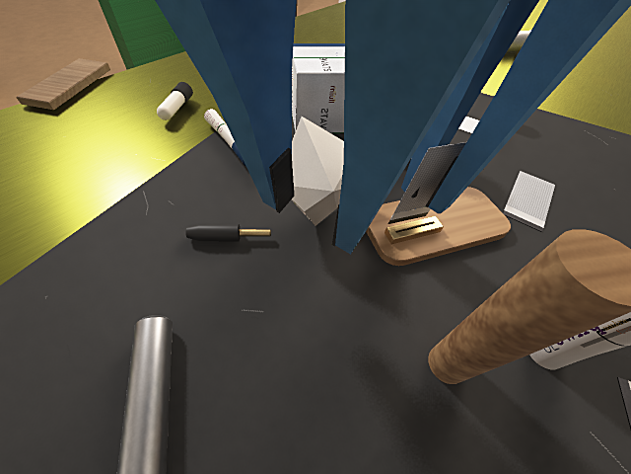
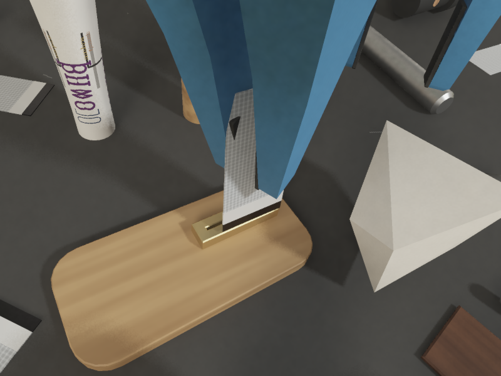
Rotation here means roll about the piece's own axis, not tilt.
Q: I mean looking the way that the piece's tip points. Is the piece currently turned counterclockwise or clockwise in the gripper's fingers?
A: clockwise

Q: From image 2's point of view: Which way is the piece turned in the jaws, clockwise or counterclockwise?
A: clockwise

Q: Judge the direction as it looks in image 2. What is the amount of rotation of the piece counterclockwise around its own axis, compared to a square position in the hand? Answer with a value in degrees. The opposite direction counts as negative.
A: -26
